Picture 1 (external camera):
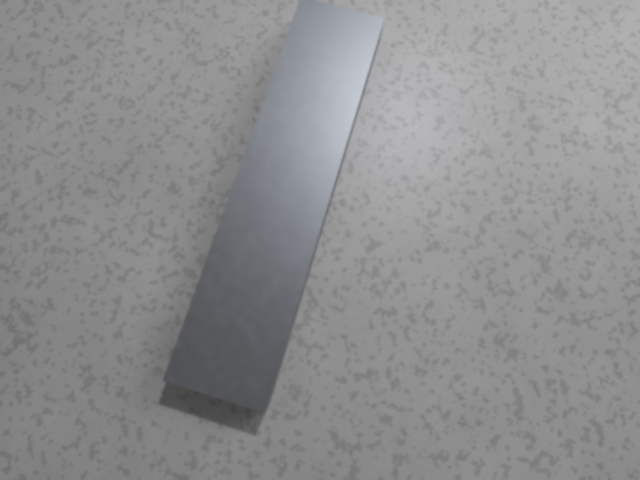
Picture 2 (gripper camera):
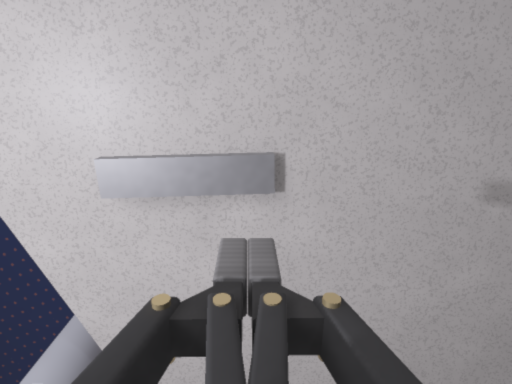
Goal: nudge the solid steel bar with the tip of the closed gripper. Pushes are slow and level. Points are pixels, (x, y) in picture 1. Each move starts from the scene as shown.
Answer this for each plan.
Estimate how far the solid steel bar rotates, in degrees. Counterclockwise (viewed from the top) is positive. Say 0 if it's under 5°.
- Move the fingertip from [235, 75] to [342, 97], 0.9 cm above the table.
-22
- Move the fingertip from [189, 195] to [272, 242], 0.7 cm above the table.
18
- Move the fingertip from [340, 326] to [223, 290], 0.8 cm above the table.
-21
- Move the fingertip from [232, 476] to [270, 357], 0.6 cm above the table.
0
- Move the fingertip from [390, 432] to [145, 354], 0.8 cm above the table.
-28
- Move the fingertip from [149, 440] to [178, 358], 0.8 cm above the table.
0
